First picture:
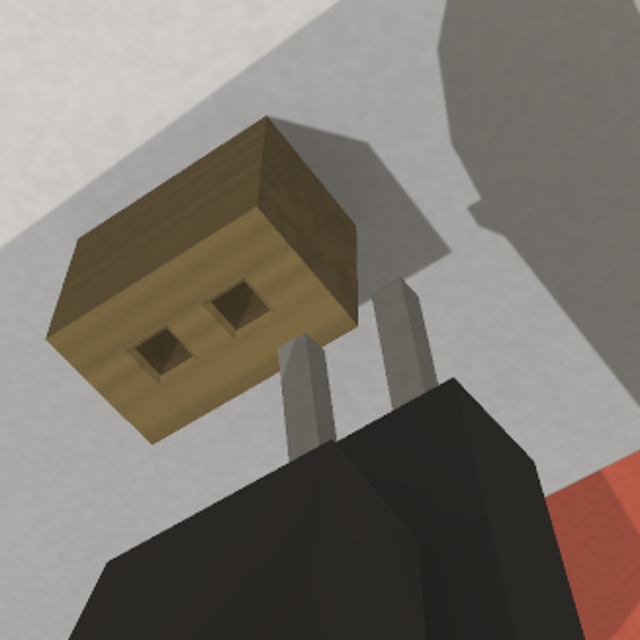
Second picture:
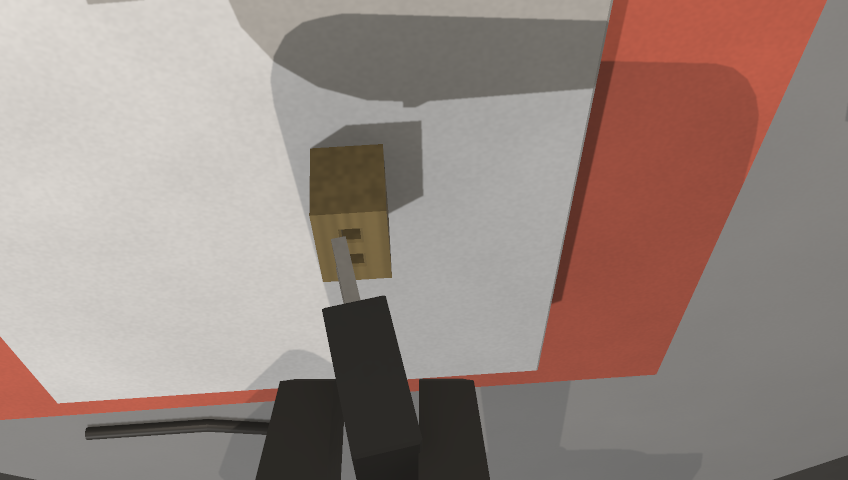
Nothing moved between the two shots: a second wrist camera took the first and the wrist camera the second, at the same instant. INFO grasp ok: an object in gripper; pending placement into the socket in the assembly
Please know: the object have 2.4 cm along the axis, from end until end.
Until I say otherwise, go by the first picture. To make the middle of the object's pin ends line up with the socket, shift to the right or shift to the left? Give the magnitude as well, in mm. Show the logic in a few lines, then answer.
Tip at (347, 322), socket at (201, 332)
Gap along the axis ≈ 7.7 mm
Pushed straight in, it lands at (346, 233)
Its miss has a component of 137.0 px to the right
Scale that way ≈ 19.77 px/mm
Offset = 137.0 / 19.77 = 6.9 mm
Answer: left, 6.9 mm
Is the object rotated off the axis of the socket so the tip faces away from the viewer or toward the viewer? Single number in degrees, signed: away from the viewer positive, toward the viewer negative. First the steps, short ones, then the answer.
Tip at (347, 322)
10 mm back along its center line: (375, 496)
If it were straight, that would be at (348, 472)
The difference has a component of 24.7 px away from the viewer
At about 19.84 px/mm, that's 24.7 / 19.84 = 1.2 mm
Its back end leans asin(1.2 / 10) = 7° that way, so its tip points toward the viewer
Answer: -7
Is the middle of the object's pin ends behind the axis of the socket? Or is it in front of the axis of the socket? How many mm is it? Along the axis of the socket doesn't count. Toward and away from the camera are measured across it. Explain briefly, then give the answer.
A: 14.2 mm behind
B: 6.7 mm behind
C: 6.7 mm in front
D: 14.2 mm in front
The first picture: tip at (347, 322), socket at (201, 332)
The second picture: tip at (341, 256), socket at (352, 248)
Let g be the gap along the axis, d the offset away from the first picture's camera, and s the offset to the right in the first picture
s ≈ 6.9 mm
In the first picture it looks -1.4 mm out along the axis: 0.58 g + 0.81 d - 0.07 s = -1.4
In the second picture it looks -1.2 mm across the axis (right is positive): 0.8 d + 0.6 s = -1.2
Solving: g = 7.7 mm, d = -6.7 mm
Answer: C
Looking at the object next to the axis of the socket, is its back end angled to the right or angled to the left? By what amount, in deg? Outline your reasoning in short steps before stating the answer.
Tip at (347, 322)
10 mm back along its center line: (375, 496)
If it were straight, that would be at (348, 472)
The difference has a component of 30.0 px to the right
At about 25.99 px/mm, that's 30.0 / 25.99 = 1.2 mm
Its back end leans asin(1.2 / 10) = 7° that way, so its tip points to the left
Answer: right, 7°
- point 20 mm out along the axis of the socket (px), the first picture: (155, 628)
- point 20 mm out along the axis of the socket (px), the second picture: (356, 402)
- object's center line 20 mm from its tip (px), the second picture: (380, 430)
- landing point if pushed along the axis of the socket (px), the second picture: (340, 198)
